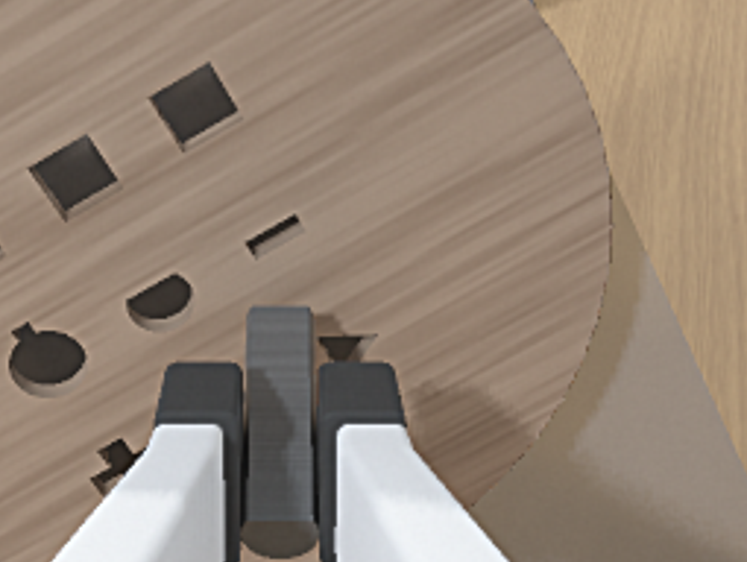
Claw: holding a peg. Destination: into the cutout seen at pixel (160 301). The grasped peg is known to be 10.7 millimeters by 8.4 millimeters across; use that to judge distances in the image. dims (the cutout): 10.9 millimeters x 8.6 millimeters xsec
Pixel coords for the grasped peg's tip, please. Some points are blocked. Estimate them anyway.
(280, 320)

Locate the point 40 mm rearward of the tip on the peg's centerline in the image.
(280, 521)

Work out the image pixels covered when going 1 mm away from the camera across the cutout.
5.7

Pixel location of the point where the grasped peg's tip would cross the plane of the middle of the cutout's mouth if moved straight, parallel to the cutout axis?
(274, 304)

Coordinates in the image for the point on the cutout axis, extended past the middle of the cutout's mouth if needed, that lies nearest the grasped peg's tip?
(163, 318)

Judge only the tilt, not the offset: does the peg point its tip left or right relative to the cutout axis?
right

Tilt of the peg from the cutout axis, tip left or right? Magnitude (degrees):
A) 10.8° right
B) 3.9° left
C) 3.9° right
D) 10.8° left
A

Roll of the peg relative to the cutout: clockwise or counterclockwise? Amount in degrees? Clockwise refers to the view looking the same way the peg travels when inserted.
clockwise, 27.5°

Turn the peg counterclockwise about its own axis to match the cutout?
yes

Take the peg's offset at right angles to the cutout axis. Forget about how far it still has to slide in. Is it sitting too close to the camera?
No

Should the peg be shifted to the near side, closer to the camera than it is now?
Yes

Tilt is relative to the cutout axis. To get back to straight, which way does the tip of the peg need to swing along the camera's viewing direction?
Away from the camera
